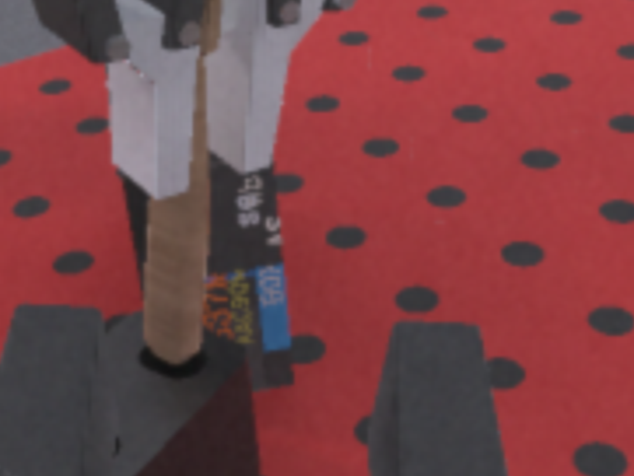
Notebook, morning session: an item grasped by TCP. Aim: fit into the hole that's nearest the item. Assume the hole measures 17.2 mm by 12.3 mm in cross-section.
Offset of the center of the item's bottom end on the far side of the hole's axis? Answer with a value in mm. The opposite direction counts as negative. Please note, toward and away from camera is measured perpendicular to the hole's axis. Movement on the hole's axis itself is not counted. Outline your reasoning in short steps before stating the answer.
Leading end at (170, 353), hole at (172, 358)
Gap along the axis ≈ 2.7 mm
Pushed straight in, it lands at (172, 362)
Its miss has a component of 3.8 px closer to the camera
Scale that way ≈ 2.79 px/mm
Offset = 3.8 / 2.79 = 1.4 mm
Final answer: -1.4
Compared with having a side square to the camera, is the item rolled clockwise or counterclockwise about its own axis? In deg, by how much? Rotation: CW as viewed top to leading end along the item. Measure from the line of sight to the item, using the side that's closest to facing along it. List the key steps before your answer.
Across its leading end, its midline runs from (156, 345) to (185, 360)
Square to the camera, that would run from (152, 352) to (188, 354)
So it's rolled about 35° clockwise
Final answer: Clockwise, 35°
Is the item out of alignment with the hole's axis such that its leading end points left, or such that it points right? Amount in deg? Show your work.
Leading end at (170, 353)
30 mm back along its center line: (177, 246)
If it were straight, that would be at (153, 248)
The difference has a component of 24.1 px right
At about 4.6 px/mm, that's 24.1 / 4.6 = 5.2 mm
Its top leans asin(5.2 / 30) = 10° that way, so its leading end points left
Final answer: Left, 10°
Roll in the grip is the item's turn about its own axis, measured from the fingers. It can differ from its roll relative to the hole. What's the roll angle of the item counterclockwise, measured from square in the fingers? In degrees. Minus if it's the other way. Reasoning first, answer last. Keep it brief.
Across its leading end, its midline runs from (156, 345) to (185, 360)
Square in the fingers, that would run from (160, 343) to (180, 363)
So it's rolled about 19° counterclockwise
Final answer: 19
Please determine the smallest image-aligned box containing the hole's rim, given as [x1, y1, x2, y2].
[138, 337, 207, 379]
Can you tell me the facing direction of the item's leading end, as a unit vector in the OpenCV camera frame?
[-0.09, 0.84, 0.54]
